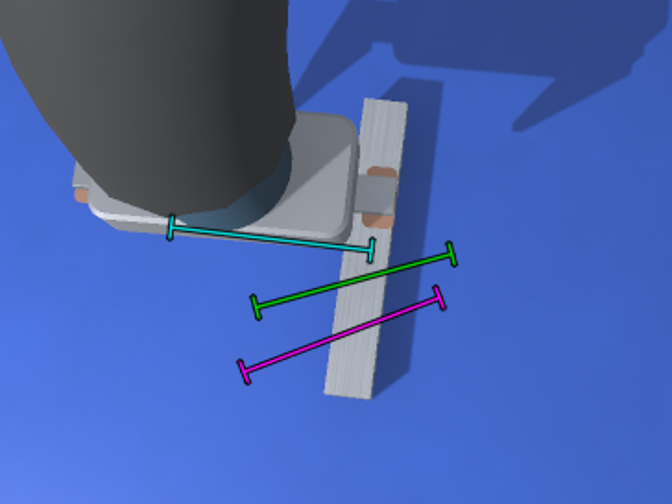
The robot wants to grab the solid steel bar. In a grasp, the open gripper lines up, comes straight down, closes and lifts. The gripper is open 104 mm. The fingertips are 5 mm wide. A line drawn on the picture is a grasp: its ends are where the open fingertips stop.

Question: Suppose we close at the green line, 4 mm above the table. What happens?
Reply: It swings in the fingers, since they grip too far from its center of mass.
